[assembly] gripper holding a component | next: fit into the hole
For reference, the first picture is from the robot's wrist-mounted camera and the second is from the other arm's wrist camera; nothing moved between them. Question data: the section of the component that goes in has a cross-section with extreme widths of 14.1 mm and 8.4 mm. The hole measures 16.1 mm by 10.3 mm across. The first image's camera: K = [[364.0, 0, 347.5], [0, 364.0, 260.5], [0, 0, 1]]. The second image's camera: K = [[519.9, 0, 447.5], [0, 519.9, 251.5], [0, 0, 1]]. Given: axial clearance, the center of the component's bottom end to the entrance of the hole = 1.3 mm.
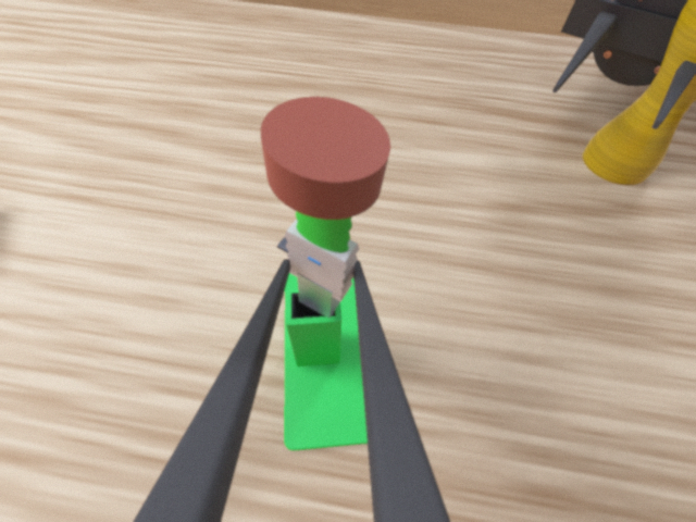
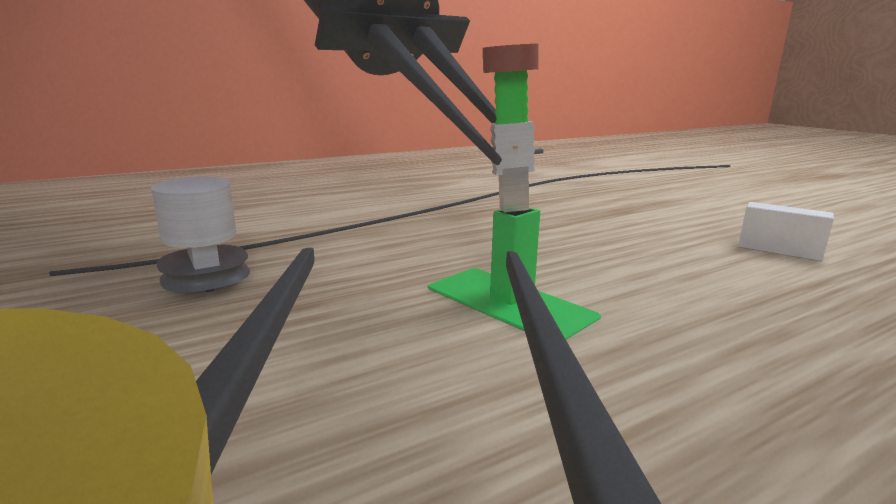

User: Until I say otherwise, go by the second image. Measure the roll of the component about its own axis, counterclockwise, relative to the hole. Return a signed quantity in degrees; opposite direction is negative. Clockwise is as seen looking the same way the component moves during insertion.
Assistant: -34.7
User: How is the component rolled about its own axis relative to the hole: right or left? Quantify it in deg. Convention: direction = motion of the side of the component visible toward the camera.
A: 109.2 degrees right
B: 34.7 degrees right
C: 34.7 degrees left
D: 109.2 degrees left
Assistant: C
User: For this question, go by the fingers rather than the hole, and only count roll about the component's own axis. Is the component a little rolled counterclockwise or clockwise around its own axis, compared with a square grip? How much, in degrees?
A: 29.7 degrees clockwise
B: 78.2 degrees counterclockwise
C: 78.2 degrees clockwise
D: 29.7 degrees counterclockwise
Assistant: A
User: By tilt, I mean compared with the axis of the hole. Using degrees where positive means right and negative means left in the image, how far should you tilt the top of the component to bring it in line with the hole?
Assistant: 4.4°
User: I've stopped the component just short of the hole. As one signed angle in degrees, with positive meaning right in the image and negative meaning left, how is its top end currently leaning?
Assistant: -4.4°
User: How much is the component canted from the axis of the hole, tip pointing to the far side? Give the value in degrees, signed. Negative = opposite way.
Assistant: -0.2
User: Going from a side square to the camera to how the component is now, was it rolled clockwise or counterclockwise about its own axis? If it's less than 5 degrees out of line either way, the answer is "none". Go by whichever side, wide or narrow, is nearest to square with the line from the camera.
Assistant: Counterclockwise
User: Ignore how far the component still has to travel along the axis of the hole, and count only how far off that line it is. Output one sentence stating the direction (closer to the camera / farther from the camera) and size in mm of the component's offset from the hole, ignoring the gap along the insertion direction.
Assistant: The component is 2.2 mm closer to the camera.
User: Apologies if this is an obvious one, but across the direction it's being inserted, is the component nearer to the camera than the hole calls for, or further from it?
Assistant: nearer
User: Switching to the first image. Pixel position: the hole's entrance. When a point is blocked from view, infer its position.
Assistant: (313, 304)
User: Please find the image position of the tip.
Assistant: (319, 302)
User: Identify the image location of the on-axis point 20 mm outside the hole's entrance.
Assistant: (310, 278)
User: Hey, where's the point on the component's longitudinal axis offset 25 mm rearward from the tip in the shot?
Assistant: (320, 271)
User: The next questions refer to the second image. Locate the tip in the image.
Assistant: (514, 209)
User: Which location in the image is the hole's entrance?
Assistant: (517, 210)
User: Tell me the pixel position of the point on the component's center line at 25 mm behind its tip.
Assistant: (513, 163)
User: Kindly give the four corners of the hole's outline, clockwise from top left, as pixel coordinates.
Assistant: (500, 211), (518, 206), (533, 210), (515, 215)
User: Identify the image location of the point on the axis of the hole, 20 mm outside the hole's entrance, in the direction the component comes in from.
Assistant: (519, 174)
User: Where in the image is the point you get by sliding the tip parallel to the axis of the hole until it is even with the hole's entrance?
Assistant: (514, 211)
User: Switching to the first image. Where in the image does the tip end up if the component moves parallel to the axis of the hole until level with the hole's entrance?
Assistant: (319, 303)
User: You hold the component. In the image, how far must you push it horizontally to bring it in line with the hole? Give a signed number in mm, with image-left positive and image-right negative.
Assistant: +2.7 mm
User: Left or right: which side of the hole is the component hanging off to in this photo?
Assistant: right
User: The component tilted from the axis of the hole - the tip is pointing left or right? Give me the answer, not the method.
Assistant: Left
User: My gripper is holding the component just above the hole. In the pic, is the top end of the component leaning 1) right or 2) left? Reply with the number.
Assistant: 1
